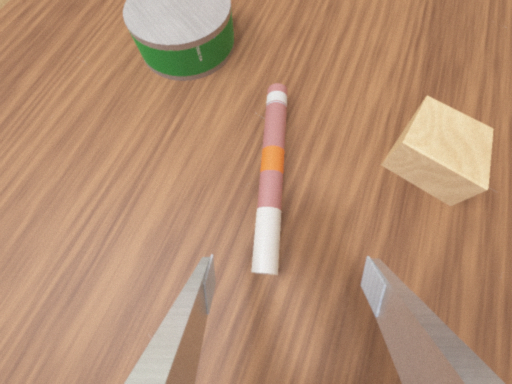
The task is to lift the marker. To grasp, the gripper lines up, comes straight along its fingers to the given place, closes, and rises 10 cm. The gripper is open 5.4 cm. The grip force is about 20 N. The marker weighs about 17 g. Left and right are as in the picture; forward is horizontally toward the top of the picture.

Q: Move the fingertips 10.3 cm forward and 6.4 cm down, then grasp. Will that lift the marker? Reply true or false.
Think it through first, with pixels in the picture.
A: Open fingertips: (237, 130) and (310, 130)
Their height above the table: 1.0 cm
Way in: clear.
The fingers overlap it by 1.5 cm from their tips.
Width at the pads: 1.5 cm
Once gripped, the pads press on it about 5° from head-on.
Weight: about 17 g
Center of mass: (271, 170)
The pads can hold that.
Answer: true
